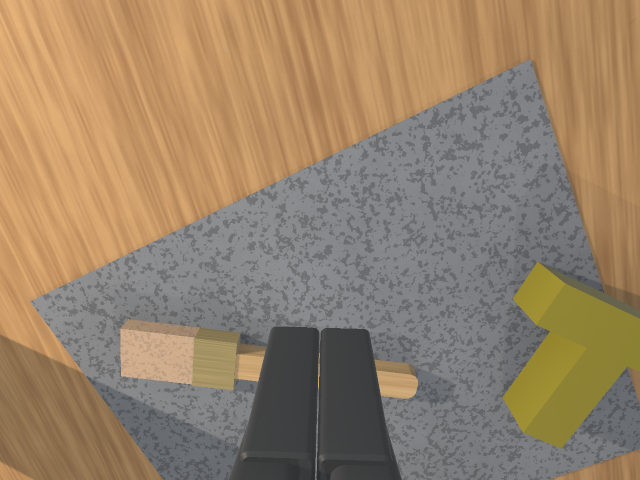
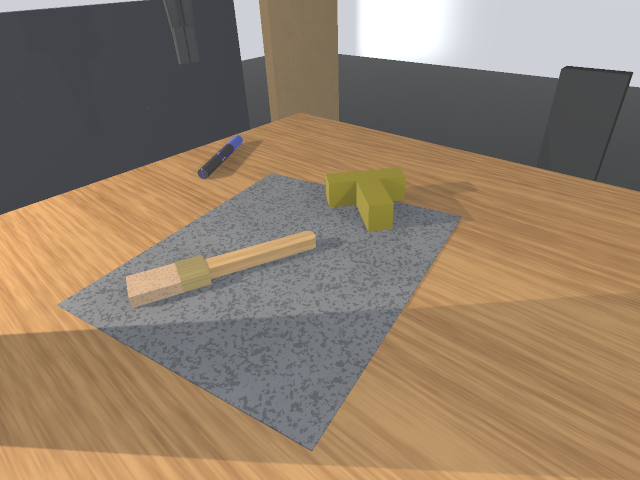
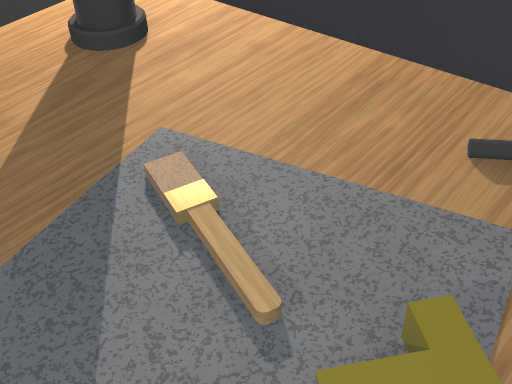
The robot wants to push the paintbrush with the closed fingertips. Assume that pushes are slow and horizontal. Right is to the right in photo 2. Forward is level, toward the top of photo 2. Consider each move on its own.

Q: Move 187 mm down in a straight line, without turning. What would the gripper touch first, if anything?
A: The table

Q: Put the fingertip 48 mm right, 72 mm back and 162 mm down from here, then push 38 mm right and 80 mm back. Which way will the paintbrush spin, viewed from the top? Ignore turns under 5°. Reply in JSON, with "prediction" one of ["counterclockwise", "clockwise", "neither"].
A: {"prediction": "clockwise"}

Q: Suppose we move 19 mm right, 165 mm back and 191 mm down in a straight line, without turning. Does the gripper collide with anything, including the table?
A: Yes.
